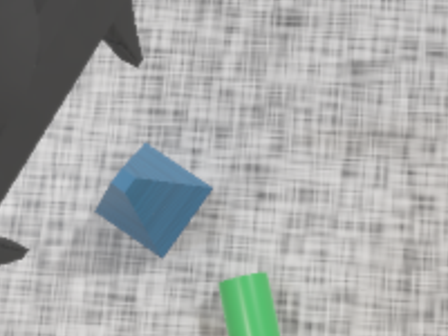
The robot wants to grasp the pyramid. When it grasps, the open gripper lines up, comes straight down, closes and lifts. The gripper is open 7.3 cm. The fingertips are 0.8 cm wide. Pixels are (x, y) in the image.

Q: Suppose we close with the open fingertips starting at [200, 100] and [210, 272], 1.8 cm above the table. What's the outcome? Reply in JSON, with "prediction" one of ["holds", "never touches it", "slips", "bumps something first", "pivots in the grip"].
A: {"prediction": "never touches it"}
